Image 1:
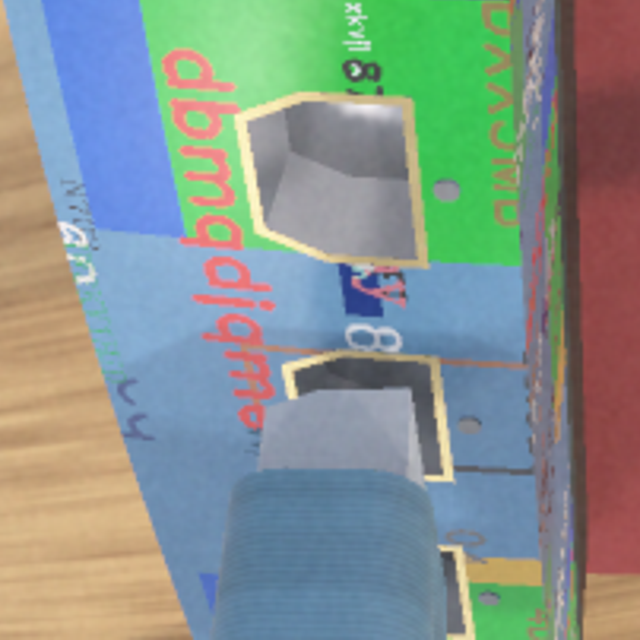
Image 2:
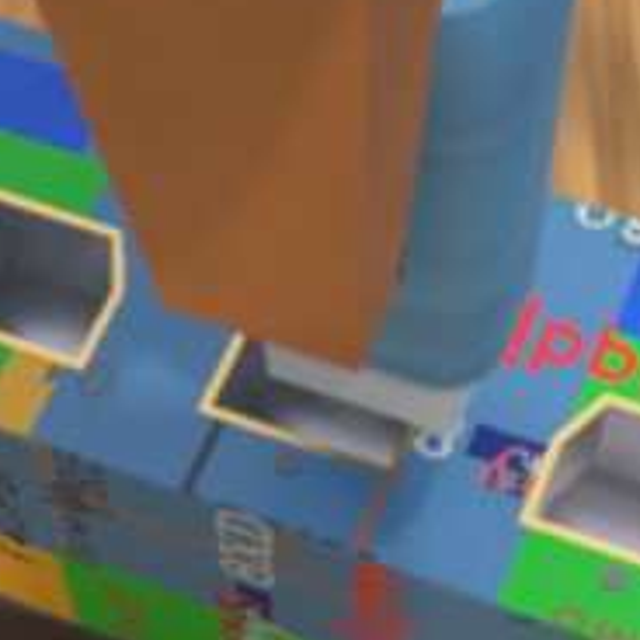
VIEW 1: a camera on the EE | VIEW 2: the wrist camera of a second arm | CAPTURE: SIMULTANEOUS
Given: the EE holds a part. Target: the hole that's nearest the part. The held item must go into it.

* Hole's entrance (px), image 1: [368, 416]
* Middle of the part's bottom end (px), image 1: [347, 447]
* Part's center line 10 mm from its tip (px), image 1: [340, 545]
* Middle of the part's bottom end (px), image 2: [388, 342]
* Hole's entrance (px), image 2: [327, 376]
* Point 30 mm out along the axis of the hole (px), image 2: [330, 125]
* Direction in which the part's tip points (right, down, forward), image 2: [0.05, 0.30, 0.95]
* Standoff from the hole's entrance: 8 mm
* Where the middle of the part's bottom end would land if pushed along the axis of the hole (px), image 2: [385, 397]
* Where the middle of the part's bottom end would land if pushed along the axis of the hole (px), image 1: [362, 378]
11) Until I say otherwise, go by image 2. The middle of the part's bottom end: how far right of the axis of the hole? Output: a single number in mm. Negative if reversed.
5
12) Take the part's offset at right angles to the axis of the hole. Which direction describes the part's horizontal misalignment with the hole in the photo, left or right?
Right
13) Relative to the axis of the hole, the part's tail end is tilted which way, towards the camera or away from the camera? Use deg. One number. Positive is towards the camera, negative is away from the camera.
6
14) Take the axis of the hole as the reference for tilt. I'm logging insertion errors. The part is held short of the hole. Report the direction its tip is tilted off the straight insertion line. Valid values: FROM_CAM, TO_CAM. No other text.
FROM_CAM
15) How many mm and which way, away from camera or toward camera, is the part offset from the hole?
2 mm toward the camera.
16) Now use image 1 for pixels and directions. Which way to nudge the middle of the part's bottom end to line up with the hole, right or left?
Right
